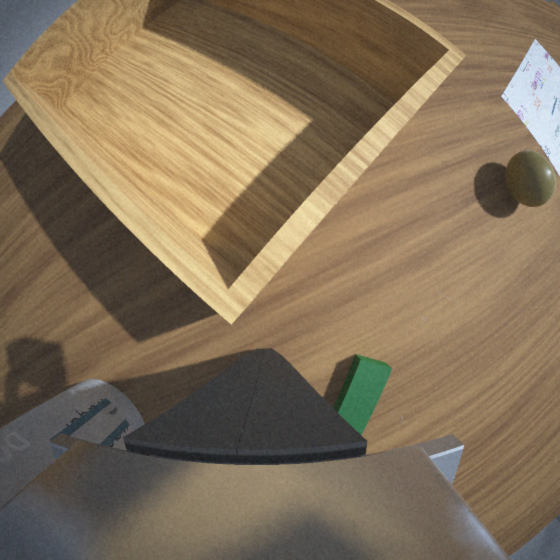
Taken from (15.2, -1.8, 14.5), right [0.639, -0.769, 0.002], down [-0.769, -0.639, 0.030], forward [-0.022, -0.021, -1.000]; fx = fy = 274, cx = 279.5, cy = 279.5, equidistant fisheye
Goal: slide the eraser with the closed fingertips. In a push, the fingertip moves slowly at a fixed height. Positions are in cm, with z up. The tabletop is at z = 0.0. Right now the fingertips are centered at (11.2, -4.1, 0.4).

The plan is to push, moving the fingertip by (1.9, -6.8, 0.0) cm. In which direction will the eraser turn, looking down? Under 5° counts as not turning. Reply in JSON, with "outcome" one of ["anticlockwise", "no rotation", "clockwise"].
{"outcome": "clockwise"}
